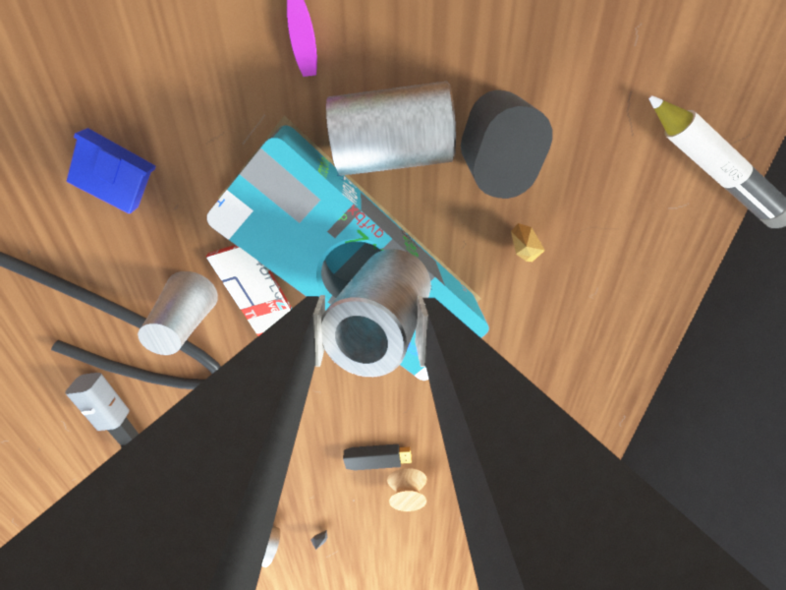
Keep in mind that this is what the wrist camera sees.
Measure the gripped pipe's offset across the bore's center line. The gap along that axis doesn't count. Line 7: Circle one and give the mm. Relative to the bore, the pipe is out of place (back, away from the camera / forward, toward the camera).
Forward, toward the camera, 1.8 mm
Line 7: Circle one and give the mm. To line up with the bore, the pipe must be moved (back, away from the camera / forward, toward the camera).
Back, away from the camera, 1.8 mm
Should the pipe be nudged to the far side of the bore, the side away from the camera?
Yes
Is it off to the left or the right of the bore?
right
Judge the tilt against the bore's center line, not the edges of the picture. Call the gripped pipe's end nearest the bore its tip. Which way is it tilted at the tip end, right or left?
right
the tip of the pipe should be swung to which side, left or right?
left
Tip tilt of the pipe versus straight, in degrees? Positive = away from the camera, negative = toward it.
+6°
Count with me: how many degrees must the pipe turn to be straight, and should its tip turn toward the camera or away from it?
6 degrees, toward the camera.
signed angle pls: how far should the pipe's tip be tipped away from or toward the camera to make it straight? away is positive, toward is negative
-6°
